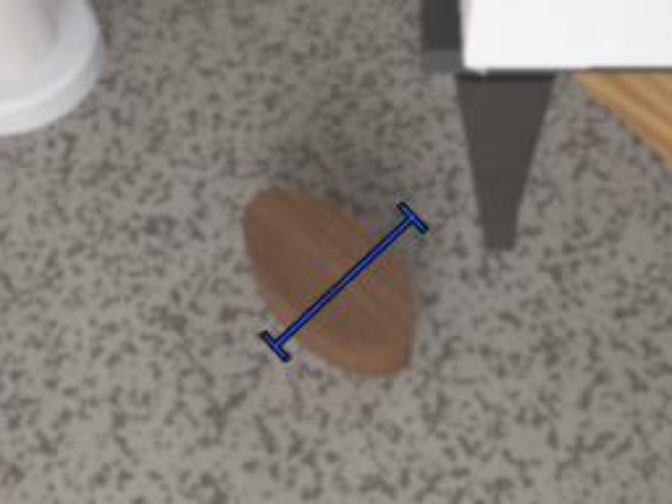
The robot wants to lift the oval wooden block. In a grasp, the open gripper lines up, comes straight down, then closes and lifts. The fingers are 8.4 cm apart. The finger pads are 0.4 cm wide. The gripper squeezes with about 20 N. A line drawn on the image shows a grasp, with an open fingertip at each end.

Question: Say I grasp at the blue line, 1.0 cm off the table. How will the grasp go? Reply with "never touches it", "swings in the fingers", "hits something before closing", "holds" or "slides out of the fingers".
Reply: holds
